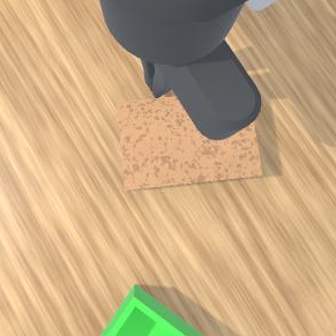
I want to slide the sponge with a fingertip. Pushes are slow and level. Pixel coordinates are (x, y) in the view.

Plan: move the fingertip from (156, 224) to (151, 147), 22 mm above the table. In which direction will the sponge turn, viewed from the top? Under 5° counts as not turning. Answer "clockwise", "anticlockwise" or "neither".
clockwise

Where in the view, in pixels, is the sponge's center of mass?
(186, 140)

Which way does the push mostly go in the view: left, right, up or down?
up
